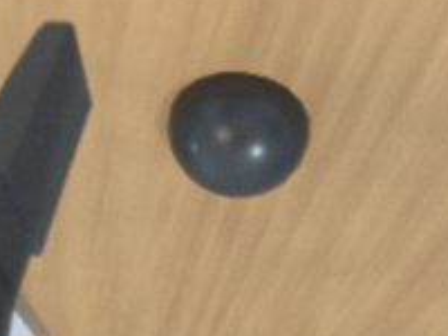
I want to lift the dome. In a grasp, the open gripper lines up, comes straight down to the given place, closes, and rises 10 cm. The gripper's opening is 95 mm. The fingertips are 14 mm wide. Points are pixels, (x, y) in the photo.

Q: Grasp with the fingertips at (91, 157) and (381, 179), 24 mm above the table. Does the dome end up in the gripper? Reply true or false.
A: false
